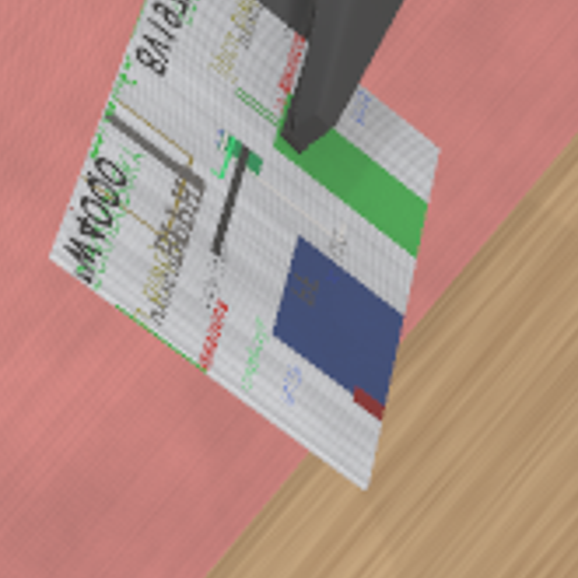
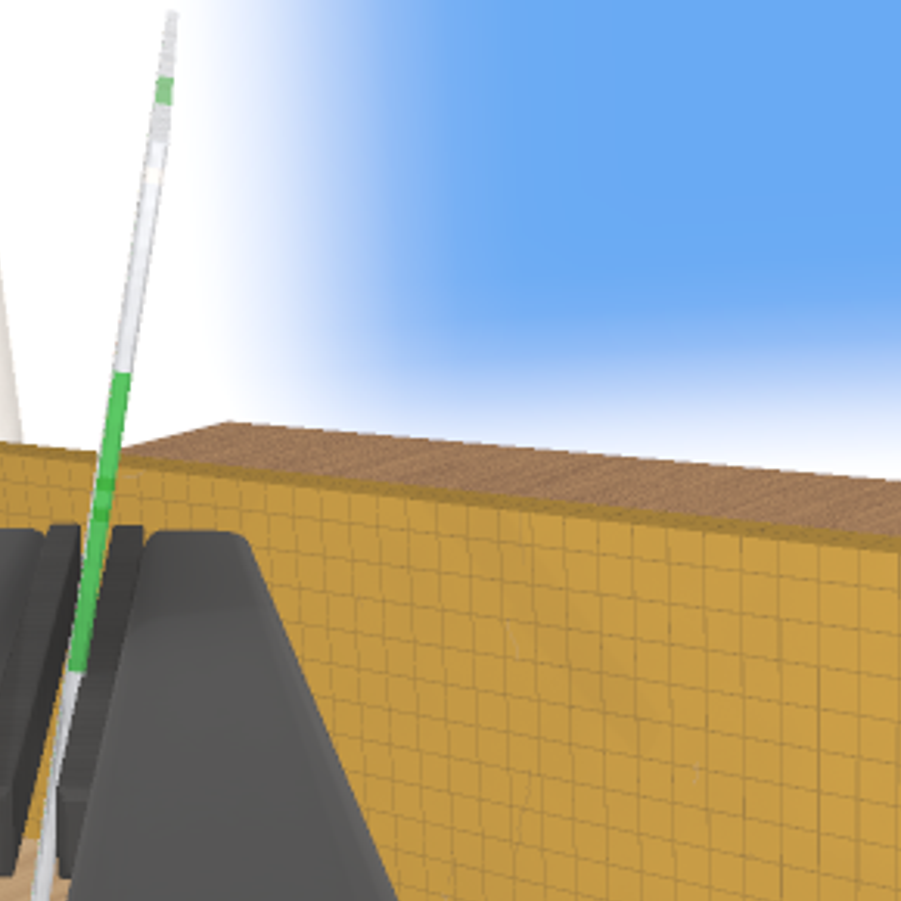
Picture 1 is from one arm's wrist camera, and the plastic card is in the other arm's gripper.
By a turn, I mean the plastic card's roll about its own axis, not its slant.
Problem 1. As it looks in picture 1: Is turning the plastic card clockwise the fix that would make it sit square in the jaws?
yes
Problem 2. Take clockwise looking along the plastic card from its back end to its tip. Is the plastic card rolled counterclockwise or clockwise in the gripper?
clockwise
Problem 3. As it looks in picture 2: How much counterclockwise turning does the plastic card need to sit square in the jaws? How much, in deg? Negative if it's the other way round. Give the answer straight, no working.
9.3
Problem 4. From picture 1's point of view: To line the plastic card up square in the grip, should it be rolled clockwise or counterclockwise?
clockwise
